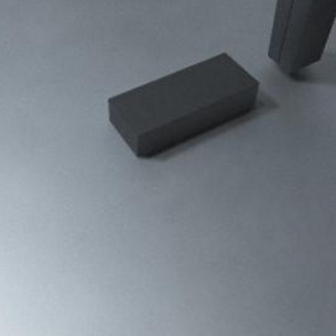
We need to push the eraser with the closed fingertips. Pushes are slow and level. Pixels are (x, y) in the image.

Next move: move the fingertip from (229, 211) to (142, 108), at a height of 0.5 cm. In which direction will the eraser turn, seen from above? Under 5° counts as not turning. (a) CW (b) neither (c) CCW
a
